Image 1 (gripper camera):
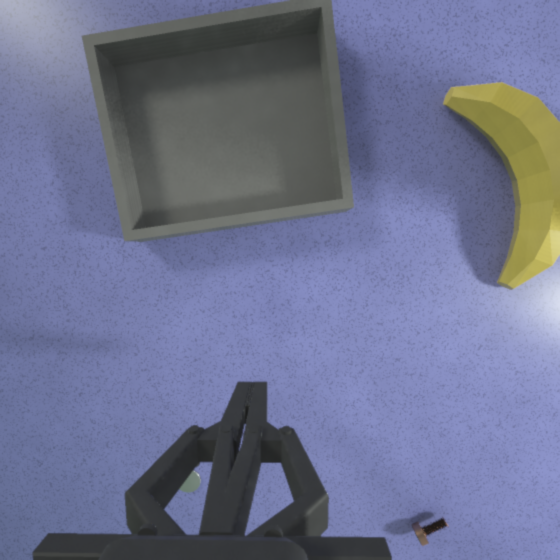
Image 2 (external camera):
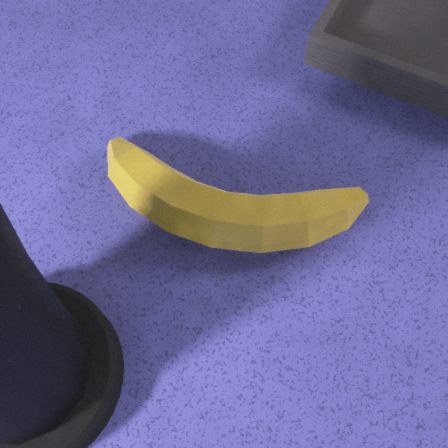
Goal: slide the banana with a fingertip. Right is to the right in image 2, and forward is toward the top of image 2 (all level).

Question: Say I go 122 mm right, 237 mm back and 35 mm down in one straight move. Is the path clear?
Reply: Yes.
